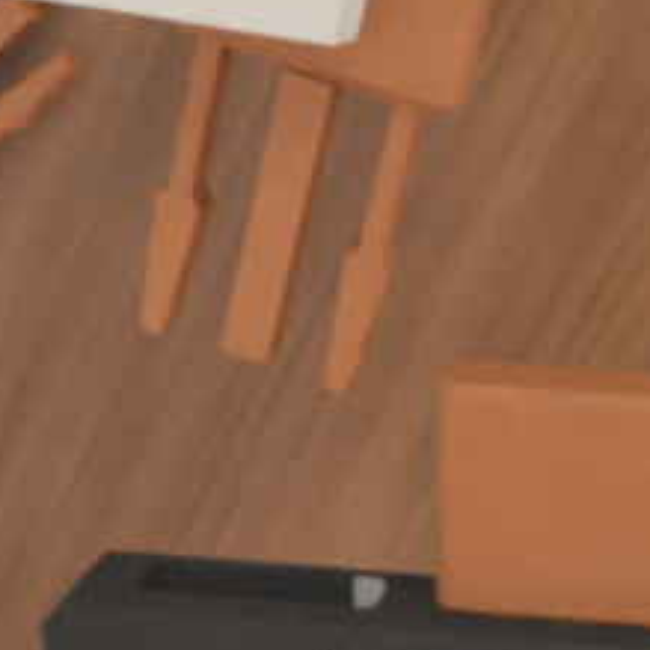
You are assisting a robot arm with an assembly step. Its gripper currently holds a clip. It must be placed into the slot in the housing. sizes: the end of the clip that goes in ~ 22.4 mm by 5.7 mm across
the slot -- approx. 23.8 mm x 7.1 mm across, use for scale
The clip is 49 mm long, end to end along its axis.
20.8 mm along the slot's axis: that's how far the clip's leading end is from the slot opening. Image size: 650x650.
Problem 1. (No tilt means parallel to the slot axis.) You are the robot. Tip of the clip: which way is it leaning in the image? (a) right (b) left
b
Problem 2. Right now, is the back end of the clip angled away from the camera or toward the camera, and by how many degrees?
Toward the camera, 4 degrees
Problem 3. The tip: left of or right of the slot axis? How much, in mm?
0.2 mm left
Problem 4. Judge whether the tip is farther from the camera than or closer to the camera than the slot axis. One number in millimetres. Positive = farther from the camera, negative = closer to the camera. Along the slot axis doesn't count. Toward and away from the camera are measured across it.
6.9
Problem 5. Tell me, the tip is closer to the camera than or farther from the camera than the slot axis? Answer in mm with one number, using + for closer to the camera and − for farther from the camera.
-6.9
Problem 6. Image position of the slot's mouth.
[260, 584]
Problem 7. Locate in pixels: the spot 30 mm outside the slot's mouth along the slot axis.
[249, 274]
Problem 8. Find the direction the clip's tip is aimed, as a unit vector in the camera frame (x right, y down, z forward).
[-0.28, 0.83, 0.49]
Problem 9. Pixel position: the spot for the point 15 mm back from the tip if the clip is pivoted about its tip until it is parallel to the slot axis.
[243, 190]
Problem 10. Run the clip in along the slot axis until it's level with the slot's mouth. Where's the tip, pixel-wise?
[257, 556]
